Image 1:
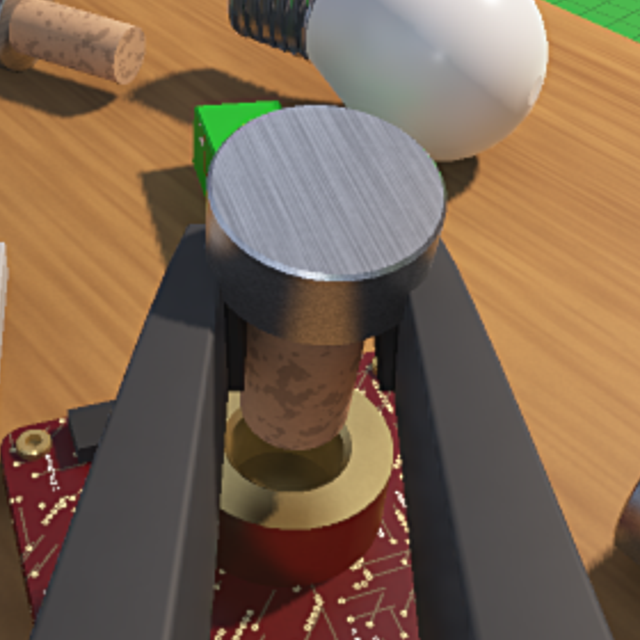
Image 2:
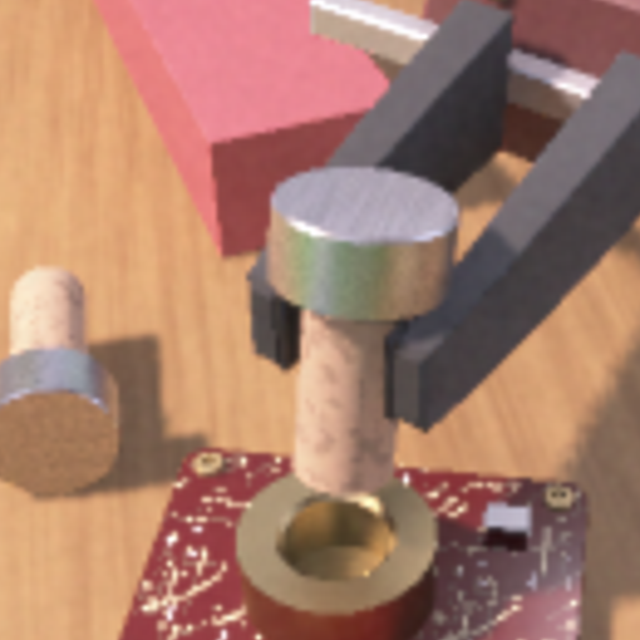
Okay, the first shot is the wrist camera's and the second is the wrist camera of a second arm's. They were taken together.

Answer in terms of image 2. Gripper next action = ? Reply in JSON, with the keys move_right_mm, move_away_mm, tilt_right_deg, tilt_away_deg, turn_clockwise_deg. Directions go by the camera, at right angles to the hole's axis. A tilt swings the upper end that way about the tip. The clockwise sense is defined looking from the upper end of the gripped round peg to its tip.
{"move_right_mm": -2.0, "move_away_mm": -3.1, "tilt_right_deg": -7, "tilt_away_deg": -10, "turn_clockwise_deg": 0}
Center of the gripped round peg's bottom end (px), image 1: (294, 401)
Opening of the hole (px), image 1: (287, 440)
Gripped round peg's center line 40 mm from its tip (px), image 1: (323, 216)
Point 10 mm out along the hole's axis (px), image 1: (292, 394)
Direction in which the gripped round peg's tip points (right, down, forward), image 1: [-0.08, 0.67, 0.73]
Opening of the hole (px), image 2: (335, 535)
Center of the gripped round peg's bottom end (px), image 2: (343, 466)
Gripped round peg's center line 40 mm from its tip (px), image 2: (363, 236)
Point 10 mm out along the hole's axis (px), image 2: (332, 492)
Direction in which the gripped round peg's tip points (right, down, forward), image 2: [-0.11, 0.85, 0.51]
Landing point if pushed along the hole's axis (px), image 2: (346, 520)
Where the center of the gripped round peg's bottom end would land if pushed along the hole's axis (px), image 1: (288, 459)

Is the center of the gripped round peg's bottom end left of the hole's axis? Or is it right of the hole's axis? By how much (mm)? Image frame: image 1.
Right, 0.4 mm

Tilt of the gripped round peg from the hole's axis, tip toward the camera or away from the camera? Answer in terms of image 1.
Away

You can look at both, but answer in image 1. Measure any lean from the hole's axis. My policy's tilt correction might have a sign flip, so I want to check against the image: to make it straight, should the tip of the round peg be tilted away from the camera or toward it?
The tip should be tilted toward the camera.
